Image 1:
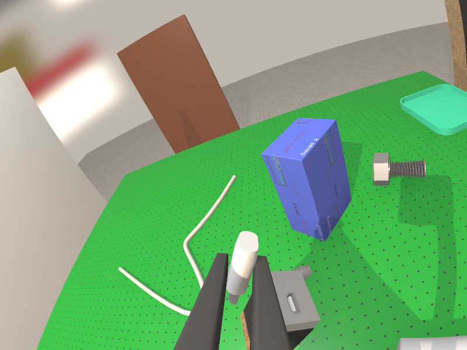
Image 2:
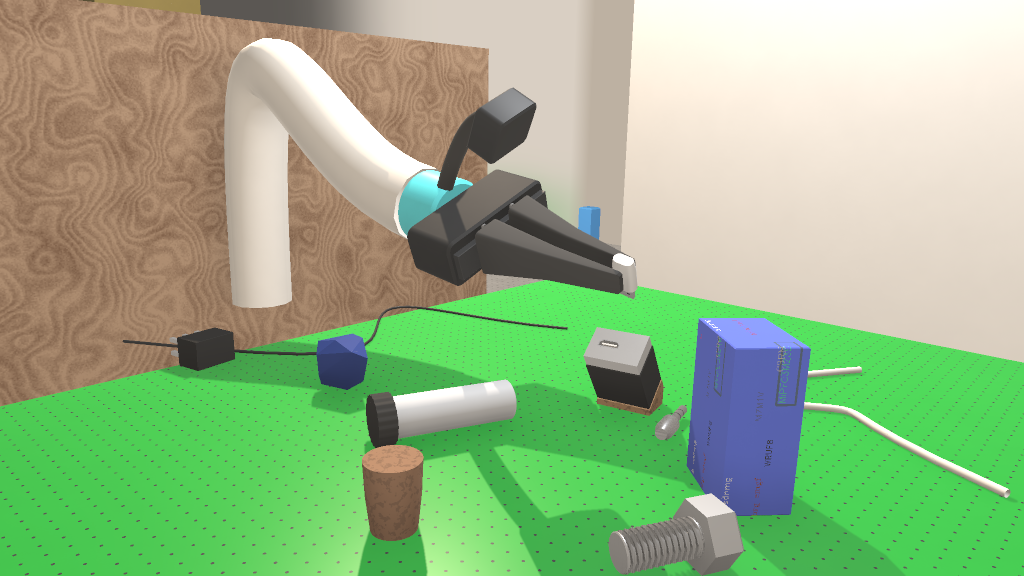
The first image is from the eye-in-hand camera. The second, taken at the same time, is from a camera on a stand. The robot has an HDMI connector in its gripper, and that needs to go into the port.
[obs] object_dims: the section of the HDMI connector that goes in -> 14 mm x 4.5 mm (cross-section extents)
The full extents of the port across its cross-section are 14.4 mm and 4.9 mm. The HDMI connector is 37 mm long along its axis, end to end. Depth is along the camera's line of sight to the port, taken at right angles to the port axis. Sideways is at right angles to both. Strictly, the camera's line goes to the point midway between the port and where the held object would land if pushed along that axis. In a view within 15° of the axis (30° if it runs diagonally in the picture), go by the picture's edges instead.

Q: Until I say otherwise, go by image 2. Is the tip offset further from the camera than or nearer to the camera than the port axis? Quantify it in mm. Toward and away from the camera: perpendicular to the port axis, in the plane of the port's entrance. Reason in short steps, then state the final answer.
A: Image 2: tip at [626, 293], port at [609, 343]
Image 1: tip at [232, 294], port at [292, 303]
Let g be the gap along the axis, d the offset away from image 2's camera, and s the offset to the right in image 2
s ≈ 22.2 mm
In image 2 it looks 31.1 mm out along the axis: 0.64 g + 0.76 d - 0.03 s = 31.1
In image 1 it looks -14.0 mm out along the axis: 0.65 g - 0.75 d + 0.15 s = -14.0
Solving: g = 10.9 mm, d = 32.6 mm
Answer: 32.6 mm further
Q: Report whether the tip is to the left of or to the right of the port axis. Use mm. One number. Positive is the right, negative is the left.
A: 22.2
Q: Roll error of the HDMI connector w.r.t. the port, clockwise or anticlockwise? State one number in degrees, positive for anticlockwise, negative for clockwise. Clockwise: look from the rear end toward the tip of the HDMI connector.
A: -13
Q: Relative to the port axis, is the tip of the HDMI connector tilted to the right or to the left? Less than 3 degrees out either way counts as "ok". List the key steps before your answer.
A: Tip at [626, 293]
30 mm back along its center line: [623, 266]
If it were straight, that would be at [619, 265]
The difference has a component of 4.3 px to the right
At about 1.44 px/mm, that's 4.3 / 1.44 = 3.0 mm
Its rear end leans asin(3.0 / 30) = 6° that way, so its tip points to the left
Answer: Left
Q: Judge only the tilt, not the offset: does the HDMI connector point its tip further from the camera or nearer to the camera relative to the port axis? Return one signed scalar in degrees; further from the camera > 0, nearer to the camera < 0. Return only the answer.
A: 3
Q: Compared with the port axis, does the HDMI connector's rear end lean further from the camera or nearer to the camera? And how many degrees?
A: 3 degrees nearer
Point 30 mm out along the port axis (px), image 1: [313, 272]
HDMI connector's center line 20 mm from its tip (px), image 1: [240, 267]
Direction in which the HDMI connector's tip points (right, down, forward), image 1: [-0.19, 0.91, 0.37]
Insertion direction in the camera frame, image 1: [-0.21, 0.86, 0.47]
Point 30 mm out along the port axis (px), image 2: [600, 316]
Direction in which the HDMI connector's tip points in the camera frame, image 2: [0.19, 0.65, 0.73]
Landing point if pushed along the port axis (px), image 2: [629, 303]
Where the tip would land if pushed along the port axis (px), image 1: [228, 304]
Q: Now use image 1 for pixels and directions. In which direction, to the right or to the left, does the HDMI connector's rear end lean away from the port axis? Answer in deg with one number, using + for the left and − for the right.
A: 4
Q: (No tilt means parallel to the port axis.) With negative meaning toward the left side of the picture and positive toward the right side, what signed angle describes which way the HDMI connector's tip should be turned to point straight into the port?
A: -4°
